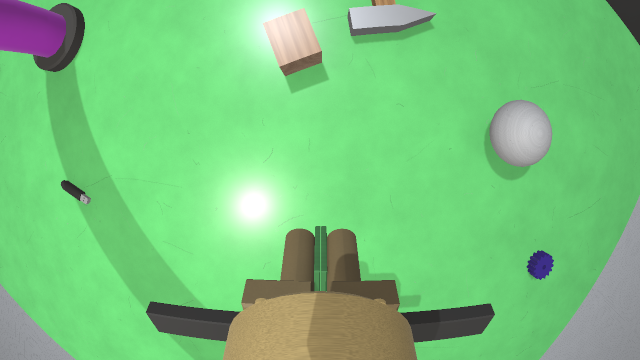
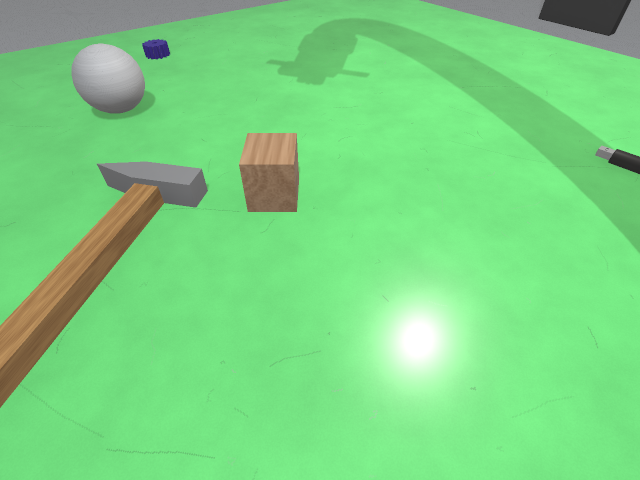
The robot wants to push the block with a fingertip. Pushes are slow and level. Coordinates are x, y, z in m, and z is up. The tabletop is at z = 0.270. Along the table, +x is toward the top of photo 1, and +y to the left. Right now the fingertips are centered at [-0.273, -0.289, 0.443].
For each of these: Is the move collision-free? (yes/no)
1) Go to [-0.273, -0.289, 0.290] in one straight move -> yes
